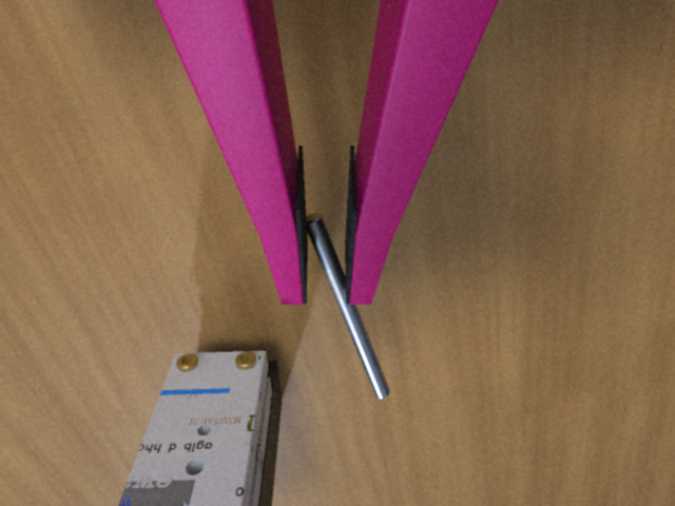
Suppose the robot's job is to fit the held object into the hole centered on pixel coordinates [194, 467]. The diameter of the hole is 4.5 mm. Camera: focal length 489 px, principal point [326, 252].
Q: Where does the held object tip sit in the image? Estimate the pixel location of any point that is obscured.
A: [382, 393]

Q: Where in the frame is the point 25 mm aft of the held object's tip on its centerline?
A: [353, 321]

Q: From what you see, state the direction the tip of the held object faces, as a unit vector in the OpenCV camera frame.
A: [0.33, 0.81, 0.48]

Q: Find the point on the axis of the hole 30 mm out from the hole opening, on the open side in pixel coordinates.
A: [169, 381]

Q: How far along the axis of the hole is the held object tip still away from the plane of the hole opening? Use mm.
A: 9.7 mm

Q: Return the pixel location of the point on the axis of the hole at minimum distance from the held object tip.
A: [187, 441]

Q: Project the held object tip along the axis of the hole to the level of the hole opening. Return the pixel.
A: [382, 418]

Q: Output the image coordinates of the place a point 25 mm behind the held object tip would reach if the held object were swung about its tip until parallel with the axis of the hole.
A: [384, 317]

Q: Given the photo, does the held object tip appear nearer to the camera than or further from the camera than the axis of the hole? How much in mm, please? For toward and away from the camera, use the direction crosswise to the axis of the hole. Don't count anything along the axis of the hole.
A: 5.4 mm further

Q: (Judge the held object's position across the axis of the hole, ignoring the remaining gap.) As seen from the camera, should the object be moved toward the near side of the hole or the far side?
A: near

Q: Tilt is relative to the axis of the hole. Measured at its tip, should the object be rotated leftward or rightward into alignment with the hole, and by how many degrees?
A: Leftward, 16.4°

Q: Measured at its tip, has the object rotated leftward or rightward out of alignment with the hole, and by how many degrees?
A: Rightward, 16.4°

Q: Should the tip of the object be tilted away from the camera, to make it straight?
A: Yes

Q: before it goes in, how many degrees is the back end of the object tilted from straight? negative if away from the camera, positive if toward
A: -3.7°

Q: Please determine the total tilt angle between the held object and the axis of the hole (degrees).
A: 16.8
